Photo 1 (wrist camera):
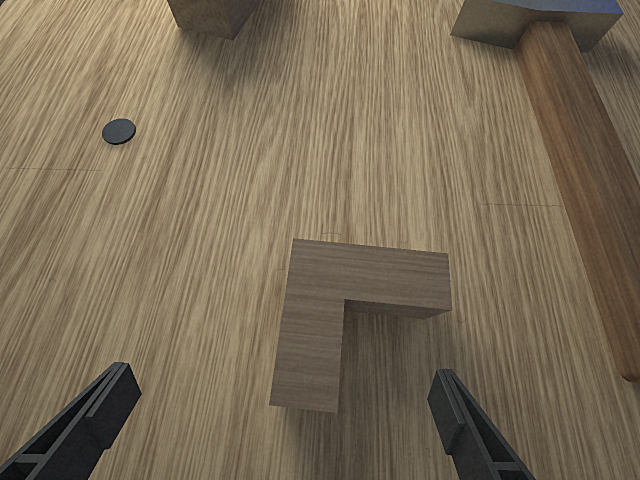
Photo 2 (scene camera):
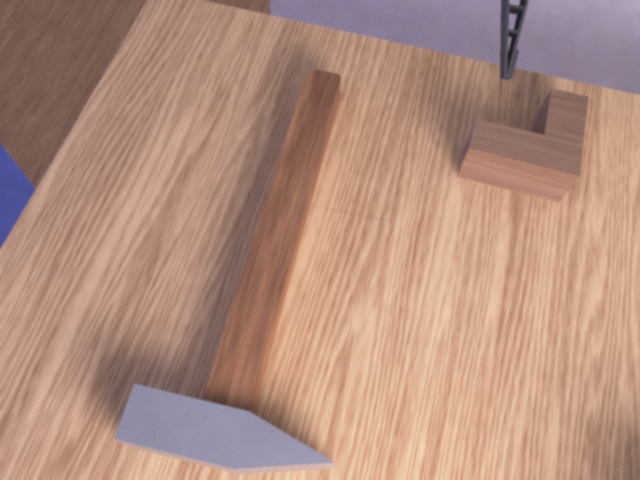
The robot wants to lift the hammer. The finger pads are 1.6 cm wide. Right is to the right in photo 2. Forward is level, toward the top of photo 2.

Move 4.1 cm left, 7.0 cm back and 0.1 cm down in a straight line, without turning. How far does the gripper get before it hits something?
All the way
